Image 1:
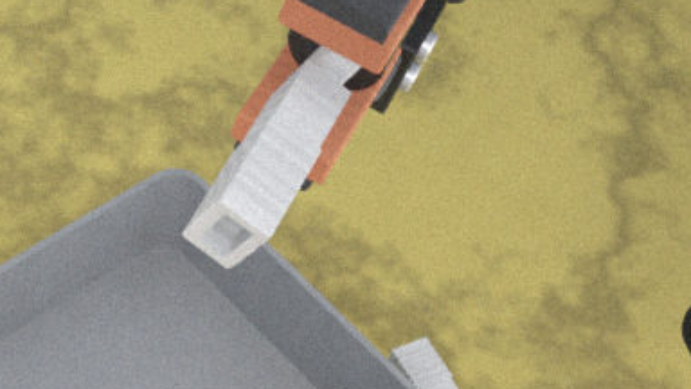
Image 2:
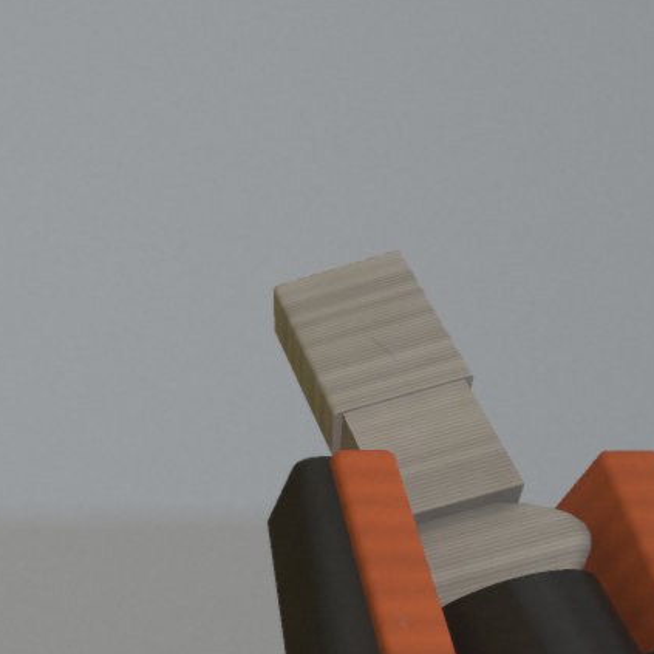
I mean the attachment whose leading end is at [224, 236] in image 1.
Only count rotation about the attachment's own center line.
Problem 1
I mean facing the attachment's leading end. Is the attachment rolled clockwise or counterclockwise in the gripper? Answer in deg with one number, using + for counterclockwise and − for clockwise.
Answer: -15
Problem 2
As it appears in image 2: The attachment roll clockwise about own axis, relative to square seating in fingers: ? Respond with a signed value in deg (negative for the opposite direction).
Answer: -15
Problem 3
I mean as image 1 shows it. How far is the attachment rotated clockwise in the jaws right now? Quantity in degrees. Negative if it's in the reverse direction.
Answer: +15
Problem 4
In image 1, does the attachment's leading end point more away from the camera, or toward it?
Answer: toward
